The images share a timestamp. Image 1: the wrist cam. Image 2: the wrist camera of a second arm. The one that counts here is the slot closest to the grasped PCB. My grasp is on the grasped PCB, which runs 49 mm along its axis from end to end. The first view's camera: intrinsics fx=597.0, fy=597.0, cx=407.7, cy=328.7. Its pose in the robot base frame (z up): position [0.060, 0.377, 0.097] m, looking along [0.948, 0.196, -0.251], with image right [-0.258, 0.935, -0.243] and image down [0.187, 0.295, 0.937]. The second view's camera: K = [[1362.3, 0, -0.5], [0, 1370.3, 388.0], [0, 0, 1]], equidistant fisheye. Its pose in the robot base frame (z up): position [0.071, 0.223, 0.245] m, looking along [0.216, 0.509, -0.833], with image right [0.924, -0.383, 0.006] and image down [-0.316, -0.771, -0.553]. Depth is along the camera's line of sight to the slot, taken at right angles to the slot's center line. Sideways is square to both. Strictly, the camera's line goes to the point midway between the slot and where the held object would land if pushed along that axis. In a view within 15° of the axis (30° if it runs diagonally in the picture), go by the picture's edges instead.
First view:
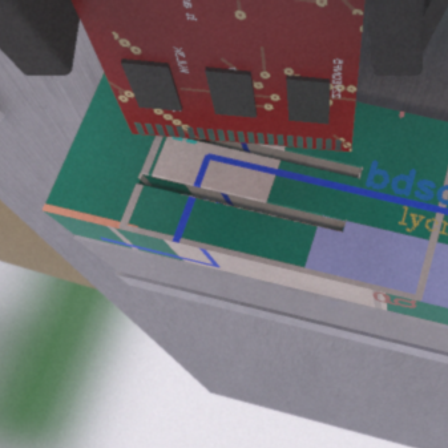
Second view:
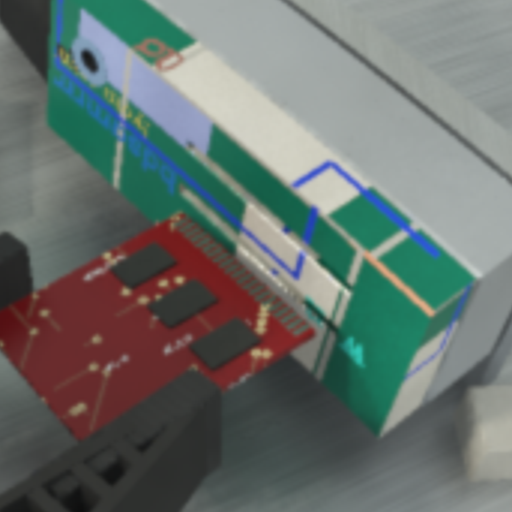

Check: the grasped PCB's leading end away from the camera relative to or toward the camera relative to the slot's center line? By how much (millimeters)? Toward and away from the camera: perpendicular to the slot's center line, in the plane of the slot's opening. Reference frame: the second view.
Toward, 1.8 mm
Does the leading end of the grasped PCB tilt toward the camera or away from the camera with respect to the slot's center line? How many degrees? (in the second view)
Toward, 8°
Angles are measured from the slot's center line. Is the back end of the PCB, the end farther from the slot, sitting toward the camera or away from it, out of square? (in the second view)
Away from it
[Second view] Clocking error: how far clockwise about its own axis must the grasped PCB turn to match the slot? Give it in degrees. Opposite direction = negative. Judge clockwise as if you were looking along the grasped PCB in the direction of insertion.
+14
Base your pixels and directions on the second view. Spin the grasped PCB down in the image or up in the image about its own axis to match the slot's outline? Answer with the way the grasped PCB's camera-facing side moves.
Down
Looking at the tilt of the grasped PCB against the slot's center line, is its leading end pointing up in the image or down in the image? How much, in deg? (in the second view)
Down, 3°
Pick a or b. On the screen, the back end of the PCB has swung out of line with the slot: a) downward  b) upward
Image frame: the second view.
b
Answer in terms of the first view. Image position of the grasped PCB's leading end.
[244, 140]
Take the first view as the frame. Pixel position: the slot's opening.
[259, 149]
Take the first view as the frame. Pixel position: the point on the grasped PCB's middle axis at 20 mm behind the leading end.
[232, 71]
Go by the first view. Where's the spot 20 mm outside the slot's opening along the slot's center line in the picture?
[234, 90]
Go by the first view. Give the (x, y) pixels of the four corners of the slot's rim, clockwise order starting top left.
[162, 122], [361, 167], [358, 177], [158, 131]
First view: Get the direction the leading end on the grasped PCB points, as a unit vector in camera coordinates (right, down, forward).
[-0.14, 0.33, 0.93]
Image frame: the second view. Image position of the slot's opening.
[256, 257]
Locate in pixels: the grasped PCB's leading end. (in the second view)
[246, 270]
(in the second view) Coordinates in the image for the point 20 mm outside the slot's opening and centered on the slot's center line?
[183, 305]
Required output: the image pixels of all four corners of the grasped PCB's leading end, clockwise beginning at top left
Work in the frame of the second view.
[183, 211], [315, 329], [316, 335], [183, 217]
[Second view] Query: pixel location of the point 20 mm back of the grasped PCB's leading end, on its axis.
[163, 317]
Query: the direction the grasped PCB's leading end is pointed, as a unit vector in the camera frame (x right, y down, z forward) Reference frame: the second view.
[0.85, -0.48, 0.20]
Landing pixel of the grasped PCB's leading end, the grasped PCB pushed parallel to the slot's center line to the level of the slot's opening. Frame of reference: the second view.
[263, 259]
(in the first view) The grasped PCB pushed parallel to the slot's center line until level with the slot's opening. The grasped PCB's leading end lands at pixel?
[250, 152]
